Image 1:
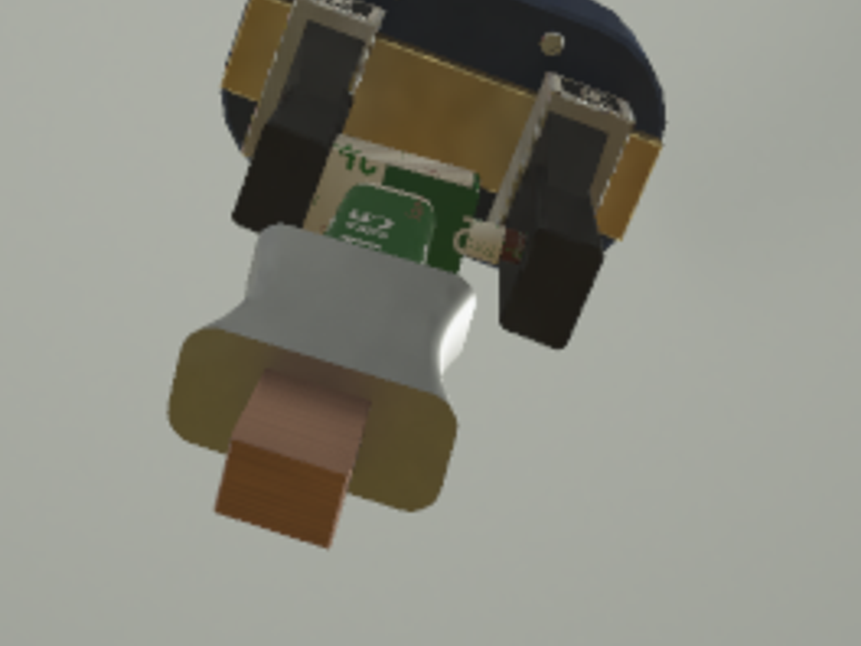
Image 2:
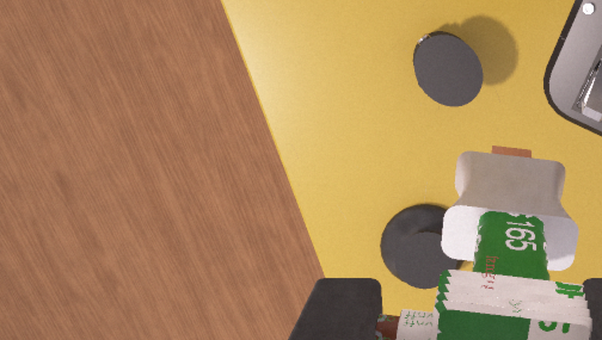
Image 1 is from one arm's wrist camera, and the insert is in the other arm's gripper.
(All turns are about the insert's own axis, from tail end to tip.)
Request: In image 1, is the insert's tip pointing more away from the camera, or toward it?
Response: toward
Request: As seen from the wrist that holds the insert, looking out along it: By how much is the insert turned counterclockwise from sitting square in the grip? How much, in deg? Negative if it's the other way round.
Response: -6
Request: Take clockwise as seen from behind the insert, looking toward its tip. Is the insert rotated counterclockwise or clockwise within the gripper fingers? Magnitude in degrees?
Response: 6° clockwise
